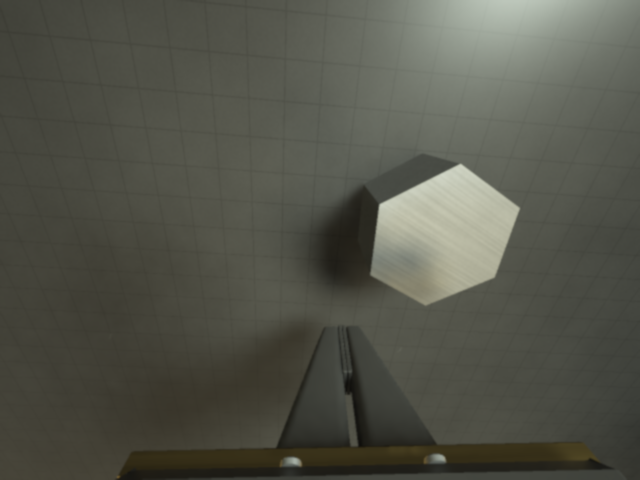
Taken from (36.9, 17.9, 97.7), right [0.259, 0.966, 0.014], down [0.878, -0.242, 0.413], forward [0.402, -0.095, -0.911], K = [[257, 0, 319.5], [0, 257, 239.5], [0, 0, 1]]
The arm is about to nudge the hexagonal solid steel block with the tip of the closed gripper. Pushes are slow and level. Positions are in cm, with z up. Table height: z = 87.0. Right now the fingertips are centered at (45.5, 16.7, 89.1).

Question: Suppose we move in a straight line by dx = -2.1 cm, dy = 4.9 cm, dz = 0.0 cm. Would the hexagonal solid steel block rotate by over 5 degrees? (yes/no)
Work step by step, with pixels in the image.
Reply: The push goes from (341, 336) to (451, 270).
In the image, it goes mostly right.
The center of mass is at (423, 227). Projected to the push's height, it's at (430, 233).
The push's line passes below the center of mass.
Pushing right, below the center of mass, turns it counterclockwise.
Answer: yes

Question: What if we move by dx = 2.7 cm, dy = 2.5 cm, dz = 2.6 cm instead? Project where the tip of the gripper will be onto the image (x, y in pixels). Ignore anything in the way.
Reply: (427, 425)

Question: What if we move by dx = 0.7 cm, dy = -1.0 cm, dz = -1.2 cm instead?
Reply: (322, 330)

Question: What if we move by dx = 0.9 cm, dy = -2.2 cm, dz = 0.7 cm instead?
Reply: (298, 373)

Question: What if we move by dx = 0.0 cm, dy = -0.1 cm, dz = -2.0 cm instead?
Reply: (336, 307)

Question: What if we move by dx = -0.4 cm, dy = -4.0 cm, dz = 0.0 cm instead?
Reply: (252, 348)
